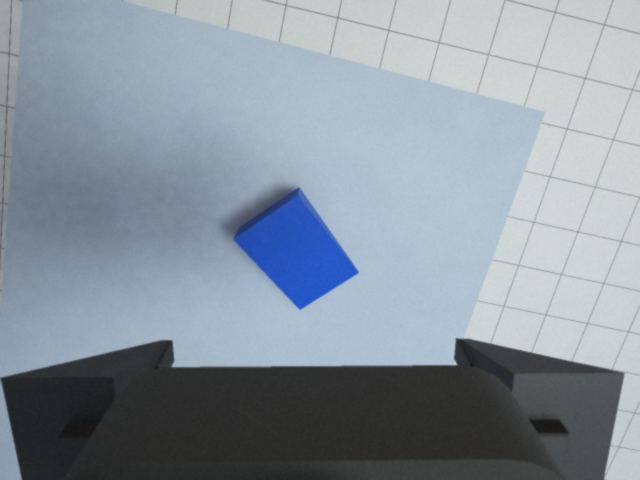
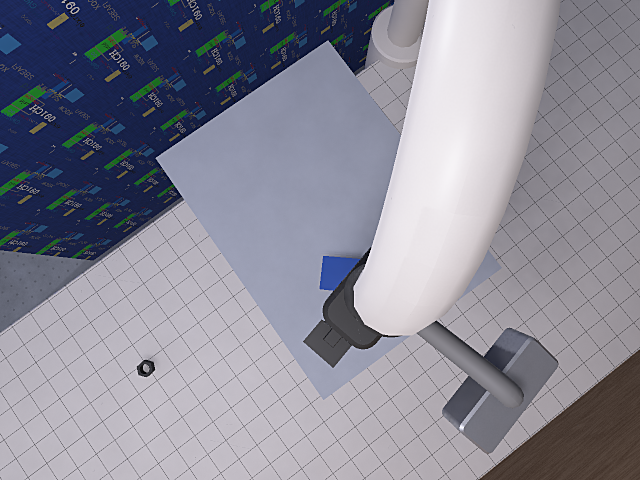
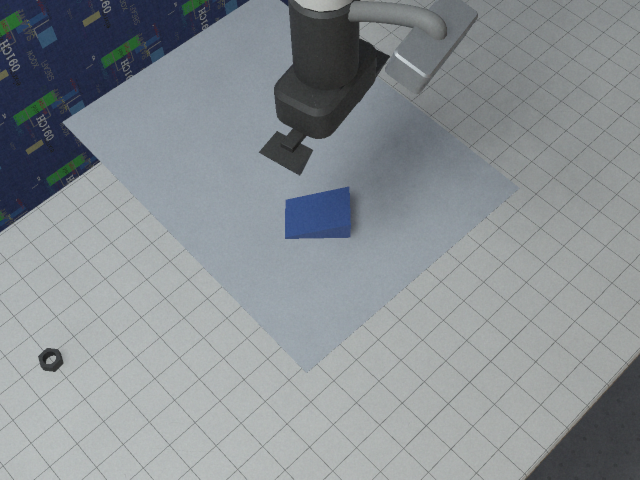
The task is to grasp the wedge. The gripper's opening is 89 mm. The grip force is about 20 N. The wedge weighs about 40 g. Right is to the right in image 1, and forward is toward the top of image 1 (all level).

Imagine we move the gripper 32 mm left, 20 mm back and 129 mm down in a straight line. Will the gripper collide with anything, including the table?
No
